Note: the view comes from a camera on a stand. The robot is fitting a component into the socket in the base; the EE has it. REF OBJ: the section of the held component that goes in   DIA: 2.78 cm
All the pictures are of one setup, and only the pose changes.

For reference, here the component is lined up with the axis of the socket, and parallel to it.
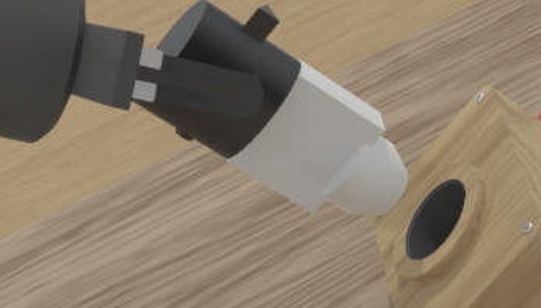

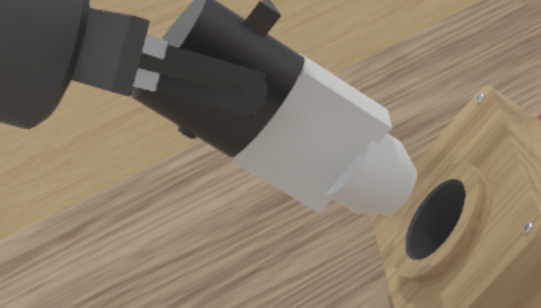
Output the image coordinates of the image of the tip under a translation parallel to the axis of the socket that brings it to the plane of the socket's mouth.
(452, 224)

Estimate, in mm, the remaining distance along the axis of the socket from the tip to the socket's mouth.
24 mm

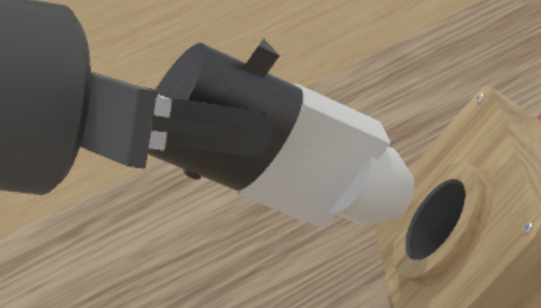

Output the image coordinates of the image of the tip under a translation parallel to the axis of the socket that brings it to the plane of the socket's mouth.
(435, 219)

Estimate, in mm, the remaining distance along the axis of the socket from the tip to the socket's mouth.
17 mm

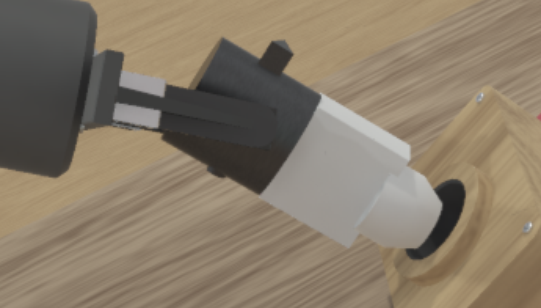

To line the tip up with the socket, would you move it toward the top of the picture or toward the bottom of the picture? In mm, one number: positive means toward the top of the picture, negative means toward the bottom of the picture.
+3

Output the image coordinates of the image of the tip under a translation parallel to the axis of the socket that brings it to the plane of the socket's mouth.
(434, 229)

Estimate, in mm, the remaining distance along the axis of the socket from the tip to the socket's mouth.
3 mm
